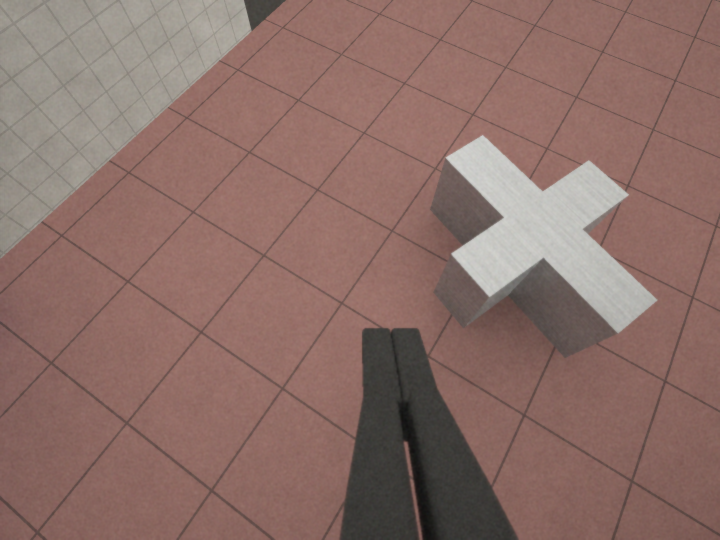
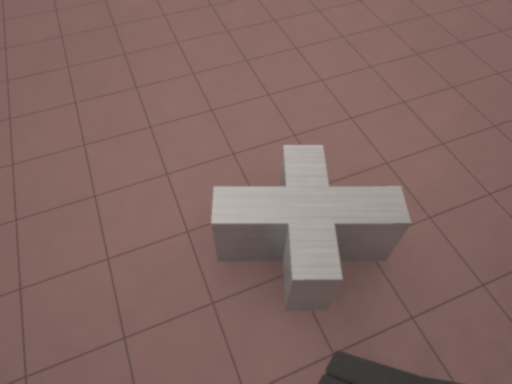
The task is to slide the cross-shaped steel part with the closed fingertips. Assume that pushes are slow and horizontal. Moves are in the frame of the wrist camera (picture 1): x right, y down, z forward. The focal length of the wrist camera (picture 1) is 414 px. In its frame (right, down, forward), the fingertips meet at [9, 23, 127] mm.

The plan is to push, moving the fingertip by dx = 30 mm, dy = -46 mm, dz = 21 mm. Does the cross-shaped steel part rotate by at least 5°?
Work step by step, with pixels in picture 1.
The push goes from [390, 344] to [469, 205].
In picture 1, it goes mostly up.
The center of mass is at [524, 247]. Projected to the push's height, it's at [536, 231].
The push's line passes left of the center of mass.
Pushing up, left of the center of mass, turns it clockwise.
Answer: Yes

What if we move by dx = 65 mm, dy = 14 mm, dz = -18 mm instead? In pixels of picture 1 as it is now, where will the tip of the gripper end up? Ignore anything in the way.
[642, 409]

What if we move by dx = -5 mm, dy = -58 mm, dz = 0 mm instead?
[375, 155]

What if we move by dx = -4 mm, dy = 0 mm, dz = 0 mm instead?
[375, 344]
